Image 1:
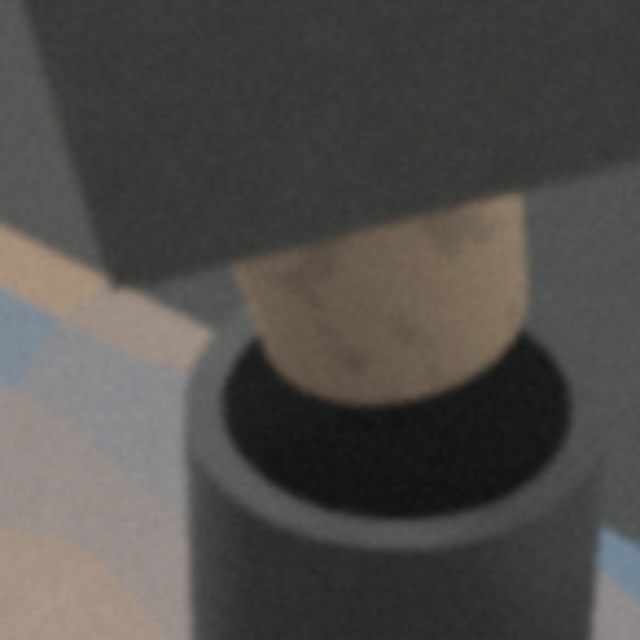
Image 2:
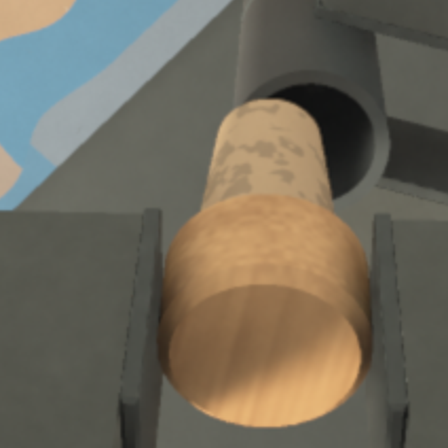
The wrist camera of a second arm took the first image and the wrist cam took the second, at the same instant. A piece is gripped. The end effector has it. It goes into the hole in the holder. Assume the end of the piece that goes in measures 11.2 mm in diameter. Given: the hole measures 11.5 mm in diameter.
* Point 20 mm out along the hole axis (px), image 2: (311, 258)
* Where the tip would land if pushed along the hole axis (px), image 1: (394, 332)
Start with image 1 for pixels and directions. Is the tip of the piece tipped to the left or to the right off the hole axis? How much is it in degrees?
11° right
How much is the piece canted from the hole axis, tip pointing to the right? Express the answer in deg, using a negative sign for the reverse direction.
11
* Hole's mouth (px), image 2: (309, 144)
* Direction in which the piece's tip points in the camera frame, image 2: [0.02, -0.49, 0.87]
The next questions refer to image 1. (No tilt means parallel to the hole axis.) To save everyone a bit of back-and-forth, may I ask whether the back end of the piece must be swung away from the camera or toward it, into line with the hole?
Away
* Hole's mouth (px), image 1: (396, 402)
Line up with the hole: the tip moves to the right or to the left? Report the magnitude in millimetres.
0 mm
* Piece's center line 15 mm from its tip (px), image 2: (266, 256)
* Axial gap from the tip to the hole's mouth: 1 mm
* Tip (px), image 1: (394, 310)
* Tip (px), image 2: (268, 142)
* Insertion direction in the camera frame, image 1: [-0.01, 0.80, 0.60]
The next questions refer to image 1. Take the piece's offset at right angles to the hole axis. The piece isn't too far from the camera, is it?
Yes, it is.
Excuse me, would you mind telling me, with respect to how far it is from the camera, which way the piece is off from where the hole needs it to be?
Too far from the camera
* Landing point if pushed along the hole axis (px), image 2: (269, 137)
